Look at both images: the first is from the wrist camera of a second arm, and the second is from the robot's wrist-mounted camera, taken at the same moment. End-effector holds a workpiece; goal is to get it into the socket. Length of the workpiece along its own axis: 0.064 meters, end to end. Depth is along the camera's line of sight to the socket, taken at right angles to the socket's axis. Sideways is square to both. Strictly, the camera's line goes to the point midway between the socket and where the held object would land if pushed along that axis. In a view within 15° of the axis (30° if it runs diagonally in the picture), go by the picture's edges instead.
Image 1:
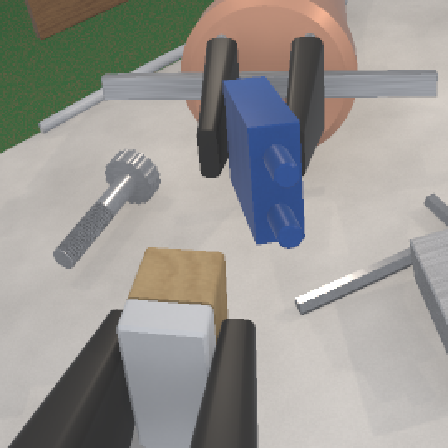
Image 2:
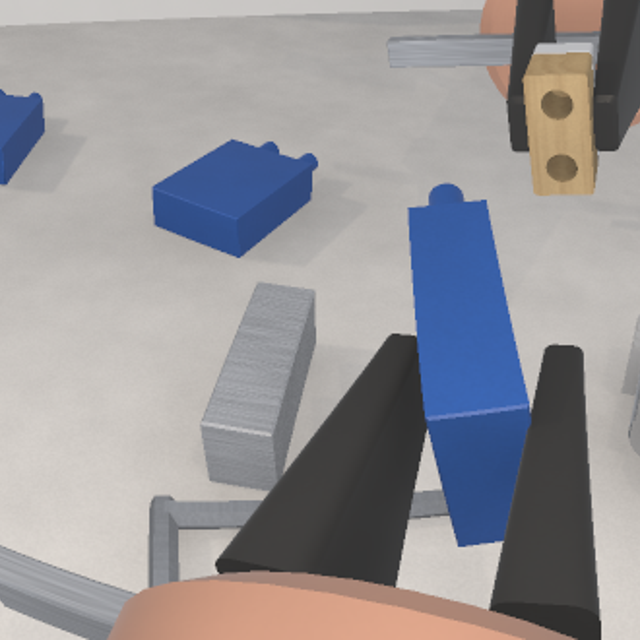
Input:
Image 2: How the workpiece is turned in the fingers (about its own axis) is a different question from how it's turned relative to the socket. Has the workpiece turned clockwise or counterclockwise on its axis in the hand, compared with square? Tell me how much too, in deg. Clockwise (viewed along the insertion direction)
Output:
Clockwise, 1°

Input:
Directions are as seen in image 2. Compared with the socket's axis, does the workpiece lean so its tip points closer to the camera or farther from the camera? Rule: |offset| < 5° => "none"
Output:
none

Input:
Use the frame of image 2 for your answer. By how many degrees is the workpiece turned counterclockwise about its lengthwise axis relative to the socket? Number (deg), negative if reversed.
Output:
-3

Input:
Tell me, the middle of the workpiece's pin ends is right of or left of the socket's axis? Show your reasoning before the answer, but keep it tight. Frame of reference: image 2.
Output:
Tip at (449, 230), socket at (559, 137)
Gap along the axis ≈ 44.0 mm
Pushed straight in, it lands at (487, 138)
Its miss has a component of 67.6 px left
Scale that way ≈ 3.95 px/mm
Offset = 67.6 / 3.95 = 17.1 mm
Answer: Left

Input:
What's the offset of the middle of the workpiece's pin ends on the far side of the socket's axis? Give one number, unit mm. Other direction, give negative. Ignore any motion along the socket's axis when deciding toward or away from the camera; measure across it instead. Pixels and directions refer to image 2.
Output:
6.9

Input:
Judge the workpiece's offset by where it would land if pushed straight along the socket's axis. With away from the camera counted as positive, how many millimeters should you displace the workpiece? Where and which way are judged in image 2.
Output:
-6.9 mm

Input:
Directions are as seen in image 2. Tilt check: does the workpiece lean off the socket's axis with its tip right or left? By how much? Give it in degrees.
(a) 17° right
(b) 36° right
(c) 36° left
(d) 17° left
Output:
d
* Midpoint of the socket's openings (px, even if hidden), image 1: (190, 314)
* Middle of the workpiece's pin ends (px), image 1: (289, 207)
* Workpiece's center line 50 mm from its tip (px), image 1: (254, 142)
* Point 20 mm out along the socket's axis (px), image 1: (204, 258)
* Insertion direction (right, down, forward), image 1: [0.01, 0.38, -0.93]
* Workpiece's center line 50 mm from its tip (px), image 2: (477, 416)
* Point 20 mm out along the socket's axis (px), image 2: (550, 175)
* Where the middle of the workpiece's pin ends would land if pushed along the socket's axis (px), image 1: (278, 320)
